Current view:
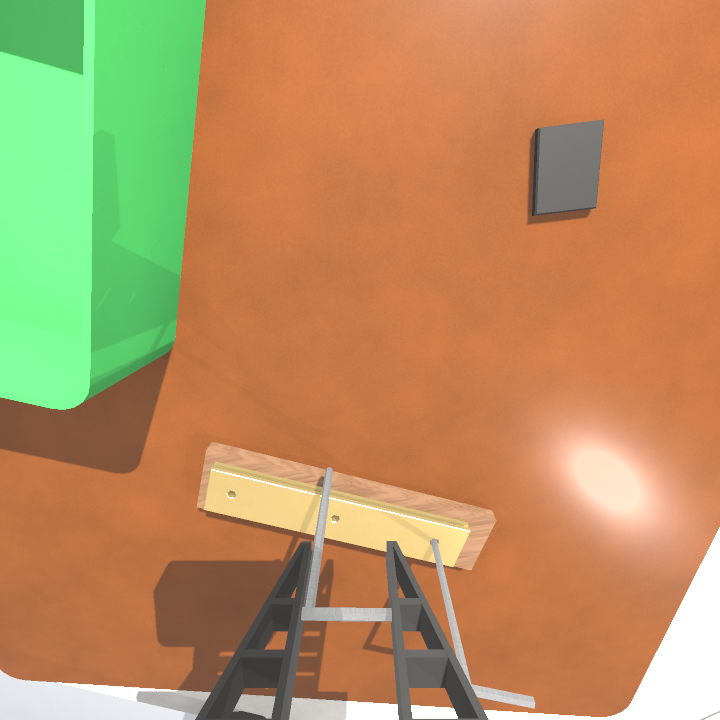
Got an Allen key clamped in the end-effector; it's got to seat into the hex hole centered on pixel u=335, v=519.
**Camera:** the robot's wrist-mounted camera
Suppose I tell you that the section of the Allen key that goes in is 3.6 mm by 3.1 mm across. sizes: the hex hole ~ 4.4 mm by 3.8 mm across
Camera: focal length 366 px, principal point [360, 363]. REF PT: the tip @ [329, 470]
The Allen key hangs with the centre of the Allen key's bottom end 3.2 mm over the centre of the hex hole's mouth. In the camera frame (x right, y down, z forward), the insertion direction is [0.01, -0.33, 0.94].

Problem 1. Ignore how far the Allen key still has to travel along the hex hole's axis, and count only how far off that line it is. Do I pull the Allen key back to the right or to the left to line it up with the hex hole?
right

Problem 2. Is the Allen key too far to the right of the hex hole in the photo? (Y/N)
N

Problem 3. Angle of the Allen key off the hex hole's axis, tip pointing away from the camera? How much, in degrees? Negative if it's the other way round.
0

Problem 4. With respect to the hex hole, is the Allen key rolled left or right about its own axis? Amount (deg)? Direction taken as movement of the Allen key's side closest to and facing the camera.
Hard to tell from this view: somewhere between 29 degrees left and 12 degrees right. I'd look again from closer, or from another side.

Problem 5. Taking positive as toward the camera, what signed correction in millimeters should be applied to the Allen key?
-31 mm

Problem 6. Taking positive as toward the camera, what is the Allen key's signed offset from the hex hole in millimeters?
+31 mm

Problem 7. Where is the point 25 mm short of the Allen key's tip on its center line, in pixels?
[323, 507]

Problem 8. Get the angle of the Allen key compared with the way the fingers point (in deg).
2

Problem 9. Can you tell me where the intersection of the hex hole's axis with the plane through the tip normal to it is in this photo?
[334, 523]

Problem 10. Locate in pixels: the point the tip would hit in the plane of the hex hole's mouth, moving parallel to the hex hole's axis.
[330, 466]

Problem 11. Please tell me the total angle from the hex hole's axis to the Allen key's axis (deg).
0
